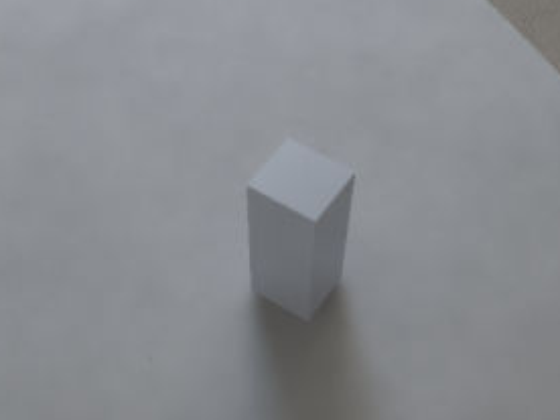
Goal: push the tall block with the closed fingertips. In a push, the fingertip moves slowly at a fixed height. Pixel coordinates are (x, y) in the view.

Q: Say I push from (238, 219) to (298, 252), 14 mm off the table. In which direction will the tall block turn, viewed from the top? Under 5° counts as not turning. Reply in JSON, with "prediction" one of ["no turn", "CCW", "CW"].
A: {"prediction": "CW"}

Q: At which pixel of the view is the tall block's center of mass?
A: (298, 235)
